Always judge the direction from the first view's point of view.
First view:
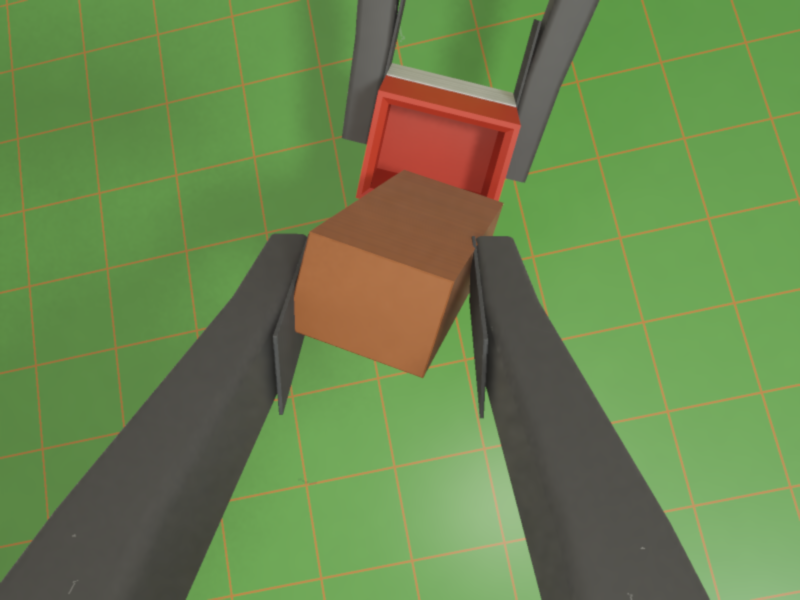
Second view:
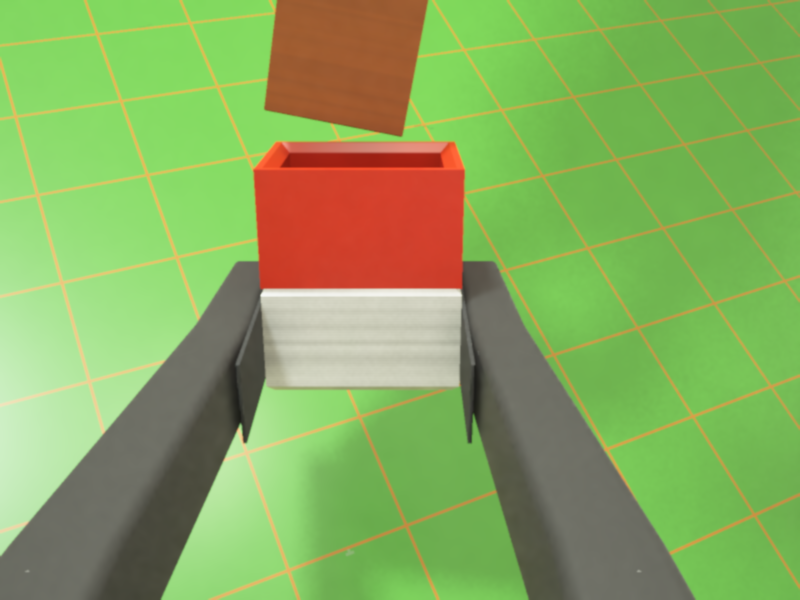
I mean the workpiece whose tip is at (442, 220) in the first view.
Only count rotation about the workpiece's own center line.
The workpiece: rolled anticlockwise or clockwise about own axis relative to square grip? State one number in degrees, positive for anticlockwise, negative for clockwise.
-16
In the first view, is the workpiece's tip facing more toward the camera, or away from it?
Away
